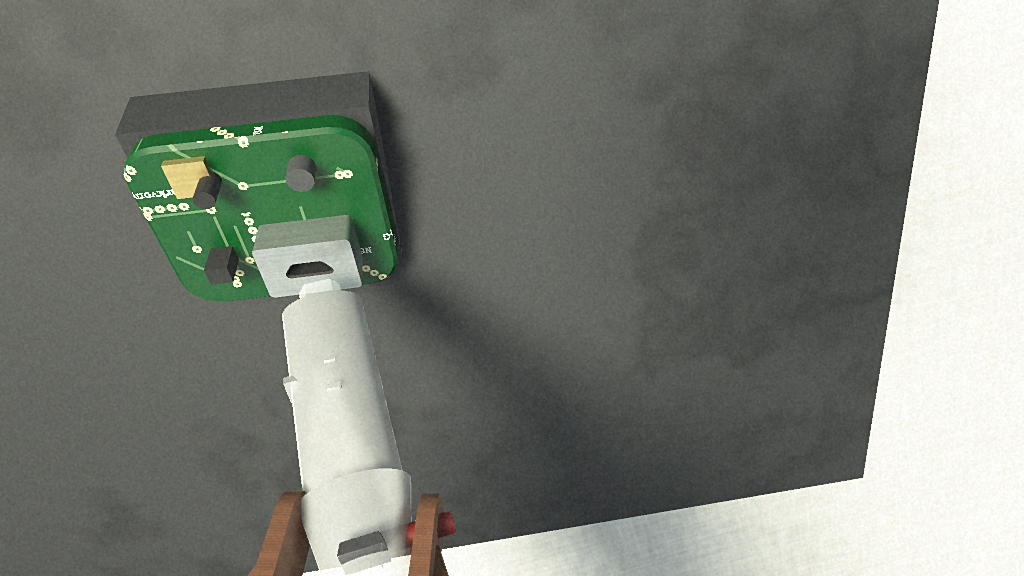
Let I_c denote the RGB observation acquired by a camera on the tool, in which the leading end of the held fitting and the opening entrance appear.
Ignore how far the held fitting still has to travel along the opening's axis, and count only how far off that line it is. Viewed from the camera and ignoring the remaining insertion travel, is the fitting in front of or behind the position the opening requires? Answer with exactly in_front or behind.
in_front
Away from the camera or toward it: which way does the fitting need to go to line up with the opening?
away
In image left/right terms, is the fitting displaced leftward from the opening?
No
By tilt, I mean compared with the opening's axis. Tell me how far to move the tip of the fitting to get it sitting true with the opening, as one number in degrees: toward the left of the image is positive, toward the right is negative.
-11°
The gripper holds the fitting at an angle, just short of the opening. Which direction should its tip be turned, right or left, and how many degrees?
Right, 11 degrees
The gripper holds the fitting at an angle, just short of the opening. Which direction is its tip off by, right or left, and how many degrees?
Left, 11 degrees
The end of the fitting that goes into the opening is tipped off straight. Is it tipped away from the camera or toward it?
away
